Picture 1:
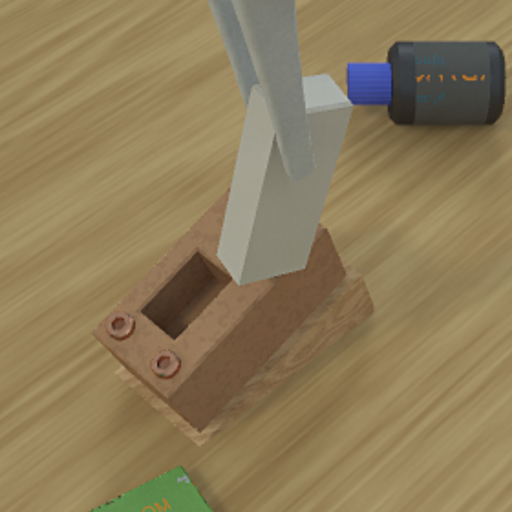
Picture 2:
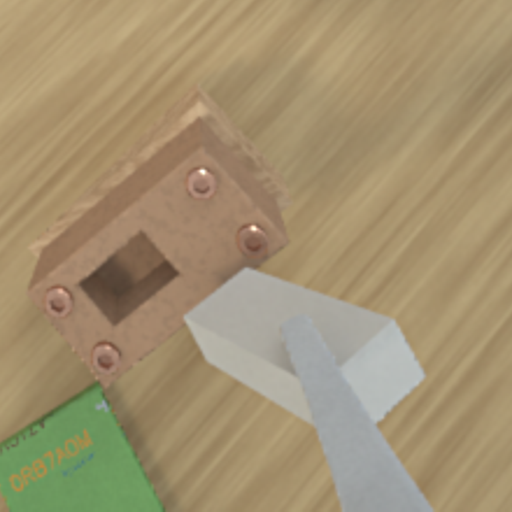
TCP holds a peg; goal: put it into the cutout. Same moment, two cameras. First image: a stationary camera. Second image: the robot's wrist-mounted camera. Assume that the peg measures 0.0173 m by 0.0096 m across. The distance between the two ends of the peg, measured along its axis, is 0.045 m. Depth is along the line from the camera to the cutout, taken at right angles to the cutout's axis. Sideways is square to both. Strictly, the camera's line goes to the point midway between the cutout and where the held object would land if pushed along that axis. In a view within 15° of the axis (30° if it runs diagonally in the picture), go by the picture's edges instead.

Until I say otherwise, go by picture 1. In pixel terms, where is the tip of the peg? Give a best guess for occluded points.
(260,264)

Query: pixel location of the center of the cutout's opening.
(185,294)

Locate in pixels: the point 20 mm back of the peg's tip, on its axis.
(278,193)

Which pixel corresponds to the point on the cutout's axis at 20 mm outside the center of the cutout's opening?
(153,249)

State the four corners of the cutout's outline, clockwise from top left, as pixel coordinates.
(196,249), (232,277), (173,339), (138,310)

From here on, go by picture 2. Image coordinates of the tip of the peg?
(225,312)

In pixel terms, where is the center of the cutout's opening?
(127,280)

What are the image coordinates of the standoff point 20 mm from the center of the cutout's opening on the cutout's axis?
(121,331)

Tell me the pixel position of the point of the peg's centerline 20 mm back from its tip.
(282,339)

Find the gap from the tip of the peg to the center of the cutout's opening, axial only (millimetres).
8

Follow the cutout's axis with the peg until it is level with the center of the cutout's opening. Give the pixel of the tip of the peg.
(222,292)

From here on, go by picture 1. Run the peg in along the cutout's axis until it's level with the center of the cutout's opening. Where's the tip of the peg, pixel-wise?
(270,281)

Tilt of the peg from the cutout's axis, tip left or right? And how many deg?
32° left

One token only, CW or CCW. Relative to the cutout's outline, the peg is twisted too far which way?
CW

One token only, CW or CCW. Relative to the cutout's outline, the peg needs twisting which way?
CCW

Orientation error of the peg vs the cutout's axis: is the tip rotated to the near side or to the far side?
Near side

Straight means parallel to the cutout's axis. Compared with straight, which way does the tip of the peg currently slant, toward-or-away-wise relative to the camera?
Toward the camera
